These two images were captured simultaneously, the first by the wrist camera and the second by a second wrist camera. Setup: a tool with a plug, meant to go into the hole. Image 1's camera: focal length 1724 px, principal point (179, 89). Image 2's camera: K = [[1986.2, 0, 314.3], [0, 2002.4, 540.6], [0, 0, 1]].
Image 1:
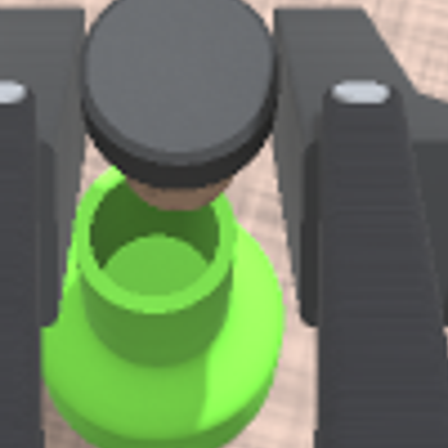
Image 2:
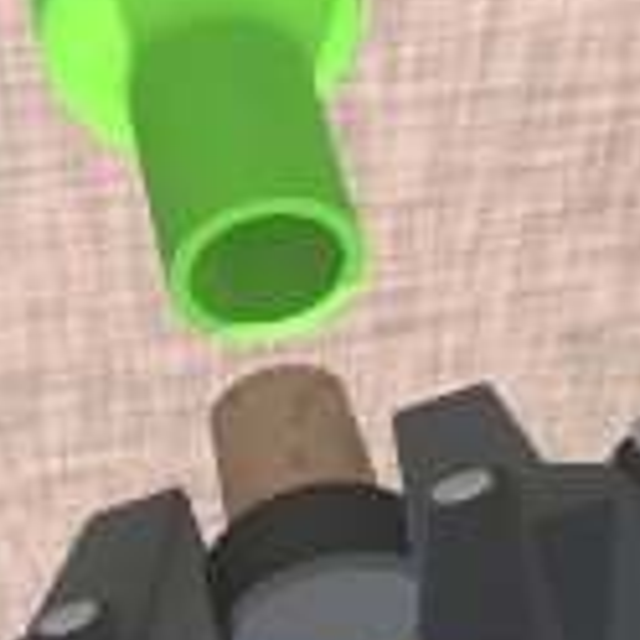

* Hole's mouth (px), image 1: (154, 233)
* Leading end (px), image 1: (179, 155)
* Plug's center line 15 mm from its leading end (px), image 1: (179, 105)
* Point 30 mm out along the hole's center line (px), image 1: (150, 142)
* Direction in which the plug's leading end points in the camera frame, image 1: [0.00, 0.40, 0.92]
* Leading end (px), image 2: (278, 410)
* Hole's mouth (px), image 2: (267, 271)
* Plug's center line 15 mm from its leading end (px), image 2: (310, 536)
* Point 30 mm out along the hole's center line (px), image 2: (333, 519)
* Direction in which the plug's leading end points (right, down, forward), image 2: [-0.21, -0.81, 0.55]
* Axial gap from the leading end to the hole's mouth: 12.5 mm
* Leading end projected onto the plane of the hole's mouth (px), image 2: (253, 313)
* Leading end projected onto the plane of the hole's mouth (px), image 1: (179, 192)

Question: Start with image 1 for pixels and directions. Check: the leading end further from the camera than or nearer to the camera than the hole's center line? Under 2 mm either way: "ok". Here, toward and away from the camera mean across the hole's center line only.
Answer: Further

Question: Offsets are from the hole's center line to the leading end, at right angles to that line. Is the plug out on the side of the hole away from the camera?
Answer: Yes

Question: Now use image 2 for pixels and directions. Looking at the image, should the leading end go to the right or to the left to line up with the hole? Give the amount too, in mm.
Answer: 2.4 mm right

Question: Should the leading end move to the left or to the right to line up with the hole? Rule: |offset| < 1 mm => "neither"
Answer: Right
